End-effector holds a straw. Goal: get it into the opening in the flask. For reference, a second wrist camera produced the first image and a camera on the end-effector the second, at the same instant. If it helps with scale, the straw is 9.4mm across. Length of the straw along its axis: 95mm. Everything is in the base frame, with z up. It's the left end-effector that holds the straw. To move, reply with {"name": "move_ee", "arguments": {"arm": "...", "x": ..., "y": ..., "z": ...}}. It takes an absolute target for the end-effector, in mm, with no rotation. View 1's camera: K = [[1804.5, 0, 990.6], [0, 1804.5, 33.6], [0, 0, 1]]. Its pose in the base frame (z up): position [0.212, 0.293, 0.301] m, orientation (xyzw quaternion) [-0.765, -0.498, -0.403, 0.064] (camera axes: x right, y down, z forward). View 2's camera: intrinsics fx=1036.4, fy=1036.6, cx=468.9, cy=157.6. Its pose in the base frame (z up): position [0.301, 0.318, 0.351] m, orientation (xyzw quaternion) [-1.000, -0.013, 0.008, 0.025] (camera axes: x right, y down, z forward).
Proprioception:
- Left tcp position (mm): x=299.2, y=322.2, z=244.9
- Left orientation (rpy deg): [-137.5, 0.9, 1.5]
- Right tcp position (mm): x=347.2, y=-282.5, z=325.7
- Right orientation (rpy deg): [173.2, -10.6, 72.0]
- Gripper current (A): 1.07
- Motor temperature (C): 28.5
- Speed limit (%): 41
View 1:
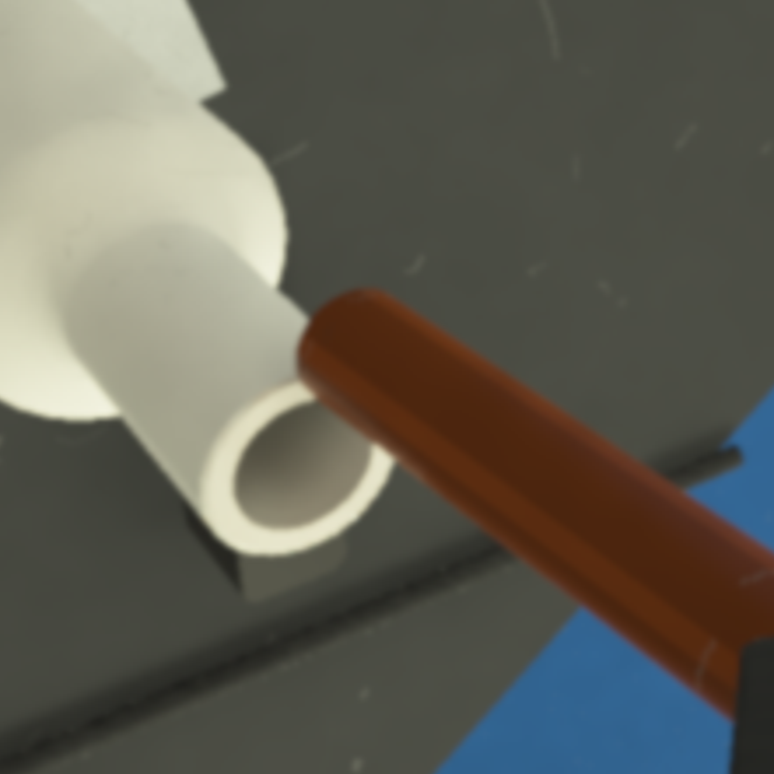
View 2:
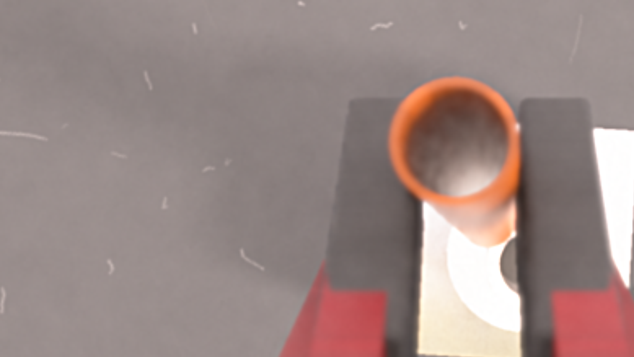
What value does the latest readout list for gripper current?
1.07 A
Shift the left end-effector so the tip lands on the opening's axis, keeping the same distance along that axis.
{"name": "move_ee", "arguments": {"arm": "left", "x": 306.8, "y": 315.0, "z": 244.9}}
